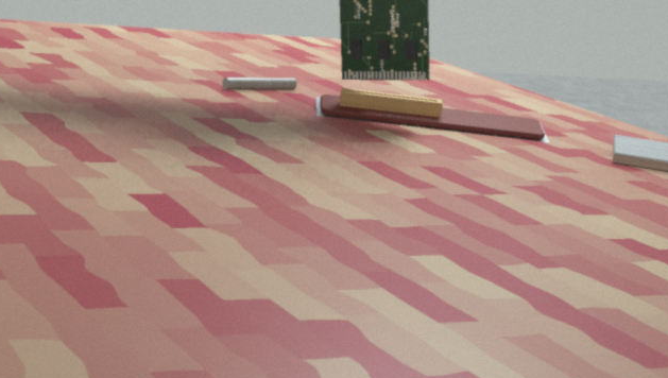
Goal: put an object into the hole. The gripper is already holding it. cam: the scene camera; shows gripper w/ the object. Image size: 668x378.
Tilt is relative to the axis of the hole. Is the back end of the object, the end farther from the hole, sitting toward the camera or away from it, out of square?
Away from it

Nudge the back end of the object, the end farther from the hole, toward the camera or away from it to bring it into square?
Toward the camera

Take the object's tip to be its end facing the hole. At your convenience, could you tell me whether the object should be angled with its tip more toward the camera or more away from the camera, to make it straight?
Away

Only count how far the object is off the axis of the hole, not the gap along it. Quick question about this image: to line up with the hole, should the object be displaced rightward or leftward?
It should be displaced rightward.

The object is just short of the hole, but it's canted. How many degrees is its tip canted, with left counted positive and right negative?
-10°
